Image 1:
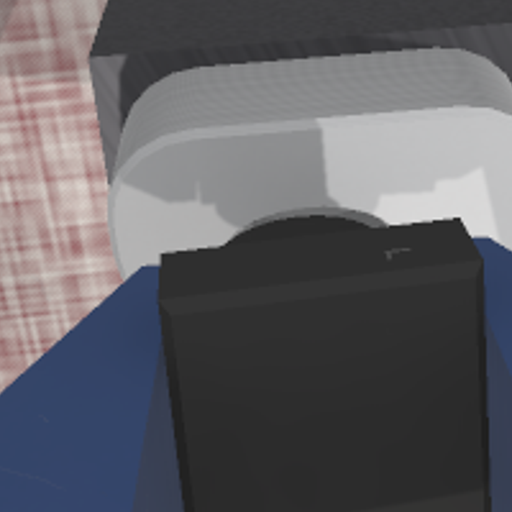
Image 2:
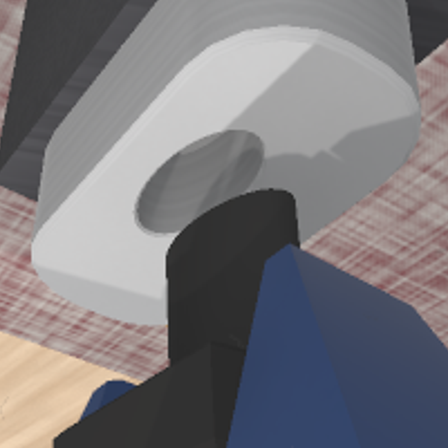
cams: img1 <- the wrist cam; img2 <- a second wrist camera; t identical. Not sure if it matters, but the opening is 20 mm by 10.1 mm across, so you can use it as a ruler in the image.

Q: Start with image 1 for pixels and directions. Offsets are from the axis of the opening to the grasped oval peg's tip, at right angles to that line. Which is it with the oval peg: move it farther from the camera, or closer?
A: Move it farther from the camera, 3 mm.
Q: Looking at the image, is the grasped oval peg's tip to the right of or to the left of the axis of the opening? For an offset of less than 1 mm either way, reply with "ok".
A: left
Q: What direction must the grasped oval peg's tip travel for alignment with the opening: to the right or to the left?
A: right
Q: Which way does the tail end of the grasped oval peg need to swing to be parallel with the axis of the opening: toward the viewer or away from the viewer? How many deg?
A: 7° away
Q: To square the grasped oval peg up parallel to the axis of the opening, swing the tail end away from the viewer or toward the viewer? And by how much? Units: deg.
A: 7° away
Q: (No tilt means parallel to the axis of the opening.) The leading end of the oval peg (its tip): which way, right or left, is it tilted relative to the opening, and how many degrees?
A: Left, 4°
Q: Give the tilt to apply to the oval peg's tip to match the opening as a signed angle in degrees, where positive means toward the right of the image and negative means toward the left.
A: +4°
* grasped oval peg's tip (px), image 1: (299, 255)
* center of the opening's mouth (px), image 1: (311, 245)
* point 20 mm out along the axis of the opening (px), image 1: (322, 360)
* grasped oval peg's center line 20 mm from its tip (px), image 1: (320, 356)
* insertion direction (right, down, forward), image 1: [-0.05, -0.37, 0.93]
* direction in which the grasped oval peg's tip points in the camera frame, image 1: [-0.11, -0.24, 0.96]
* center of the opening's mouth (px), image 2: (197, 188)
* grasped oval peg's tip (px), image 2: (227, 234)
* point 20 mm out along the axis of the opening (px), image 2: (191, 338)
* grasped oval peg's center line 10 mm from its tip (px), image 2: (232, 316)
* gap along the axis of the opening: 6 mm
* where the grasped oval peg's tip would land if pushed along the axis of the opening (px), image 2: (227, 191)
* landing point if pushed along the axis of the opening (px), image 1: (296, 224)
